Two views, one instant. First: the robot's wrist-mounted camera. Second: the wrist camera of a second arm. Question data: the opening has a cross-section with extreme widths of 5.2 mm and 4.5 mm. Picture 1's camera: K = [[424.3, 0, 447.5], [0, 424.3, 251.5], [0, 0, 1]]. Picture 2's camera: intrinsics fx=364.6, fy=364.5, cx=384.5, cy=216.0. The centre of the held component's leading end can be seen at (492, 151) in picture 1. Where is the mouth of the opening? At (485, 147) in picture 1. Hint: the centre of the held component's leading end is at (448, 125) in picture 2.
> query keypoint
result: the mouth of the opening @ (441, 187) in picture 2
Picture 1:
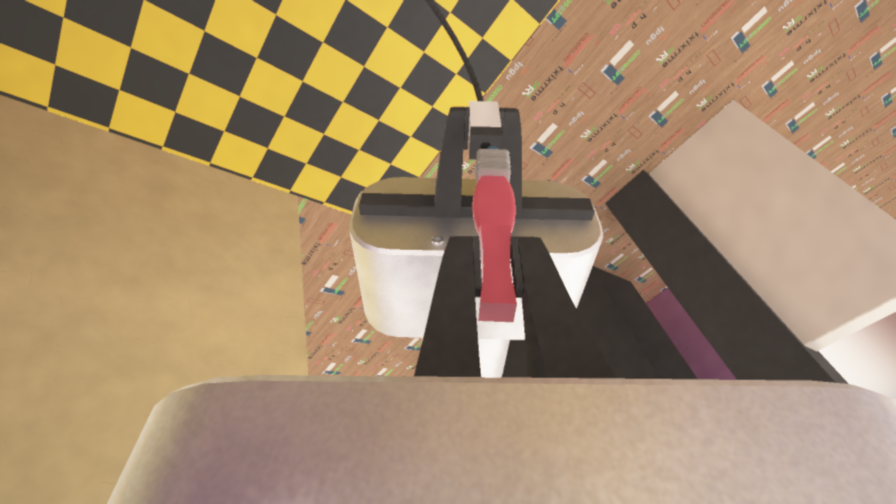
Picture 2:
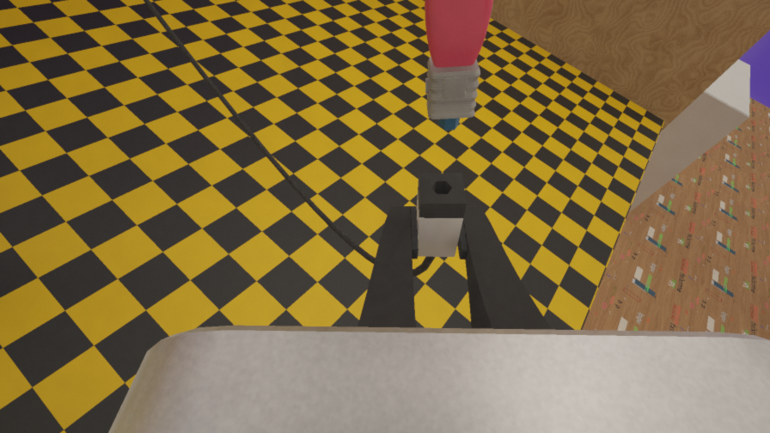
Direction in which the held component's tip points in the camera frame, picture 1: [0.05, -0.73, 0.68]
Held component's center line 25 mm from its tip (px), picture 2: (457, 11)
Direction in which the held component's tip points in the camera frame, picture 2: [0.07, 0.64, 0.76]
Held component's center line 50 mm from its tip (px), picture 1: (495, 265)
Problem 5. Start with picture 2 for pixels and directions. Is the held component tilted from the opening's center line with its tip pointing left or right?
Right
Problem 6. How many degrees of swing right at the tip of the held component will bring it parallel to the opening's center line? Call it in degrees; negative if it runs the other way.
-3
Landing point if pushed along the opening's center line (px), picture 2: (443, 166)
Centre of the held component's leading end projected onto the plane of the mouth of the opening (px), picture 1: (489, 129)
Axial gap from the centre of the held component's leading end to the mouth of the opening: 13 mm
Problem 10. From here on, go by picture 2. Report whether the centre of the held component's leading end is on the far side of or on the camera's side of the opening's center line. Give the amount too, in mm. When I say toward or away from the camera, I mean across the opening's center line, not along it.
Far side, 8 mm
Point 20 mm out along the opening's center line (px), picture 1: (488, 182)
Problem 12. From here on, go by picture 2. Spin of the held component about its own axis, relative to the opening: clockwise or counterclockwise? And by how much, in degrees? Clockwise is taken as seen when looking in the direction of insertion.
Counterclockwise, 1°
